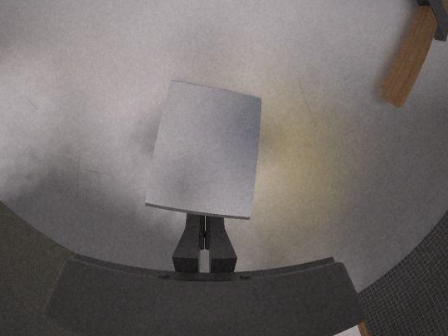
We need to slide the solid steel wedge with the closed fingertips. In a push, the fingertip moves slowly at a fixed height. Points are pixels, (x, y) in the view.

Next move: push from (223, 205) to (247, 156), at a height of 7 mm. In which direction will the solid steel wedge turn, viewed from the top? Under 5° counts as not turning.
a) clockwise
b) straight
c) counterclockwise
c
